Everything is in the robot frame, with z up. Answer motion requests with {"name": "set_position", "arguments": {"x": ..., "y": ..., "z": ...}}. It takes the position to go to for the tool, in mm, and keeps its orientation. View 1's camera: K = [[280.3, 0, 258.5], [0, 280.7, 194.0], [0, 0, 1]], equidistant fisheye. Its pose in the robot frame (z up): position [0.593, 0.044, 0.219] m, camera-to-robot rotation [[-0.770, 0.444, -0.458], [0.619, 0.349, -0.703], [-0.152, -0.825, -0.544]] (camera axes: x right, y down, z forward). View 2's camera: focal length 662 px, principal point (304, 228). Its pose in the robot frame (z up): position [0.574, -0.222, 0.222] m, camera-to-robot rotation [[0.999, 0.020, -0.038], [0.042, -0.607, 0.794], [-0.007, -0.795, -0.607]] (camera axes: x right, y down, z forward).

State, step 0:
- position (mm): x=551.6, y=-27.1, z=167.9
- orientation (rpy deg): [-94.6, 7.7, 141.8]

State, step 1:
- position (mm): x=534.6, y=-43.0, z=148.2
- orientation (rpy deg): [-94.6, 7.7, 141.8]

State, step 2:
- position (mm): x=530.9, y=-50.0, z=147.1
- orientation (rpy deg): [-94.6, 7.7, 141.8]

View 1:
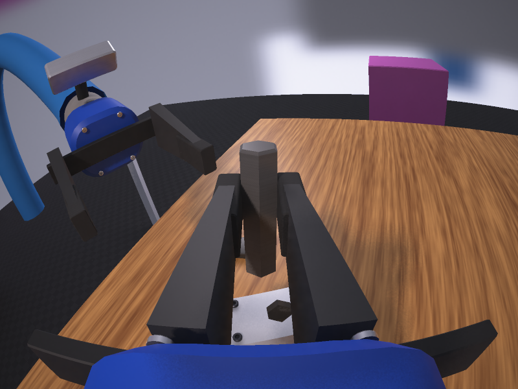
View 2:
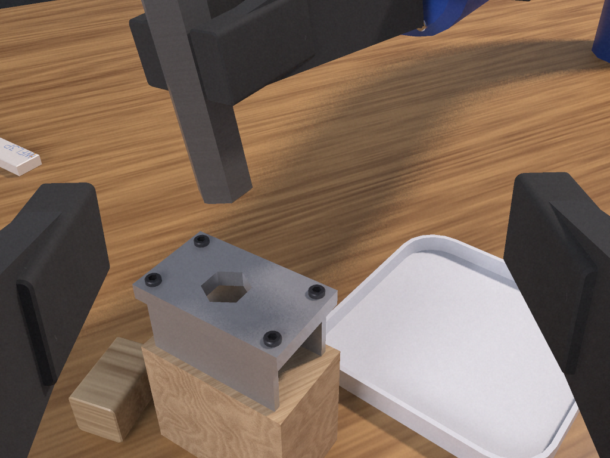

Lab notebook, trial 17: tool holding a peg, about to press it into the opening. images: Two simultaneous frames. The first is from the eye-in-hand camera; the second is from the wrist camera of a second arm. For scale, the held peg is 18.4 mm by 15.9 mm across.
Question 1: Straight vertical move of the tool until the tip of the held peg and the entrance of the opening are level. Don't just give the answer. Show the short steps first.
Now at x=530.9, y=-50.0, z=147.1
Move by x=0.0, y=0.0, z=-44.9
x: 530.9 + 0.0 = 530.9
y: -50.0 + 0.0 = -50.0
z: 147.1 - 44.9 = 102.2
So: {"name": "set_position", "arguments": {"x": 530.9, "y": -50.0, "z": 102.2}}
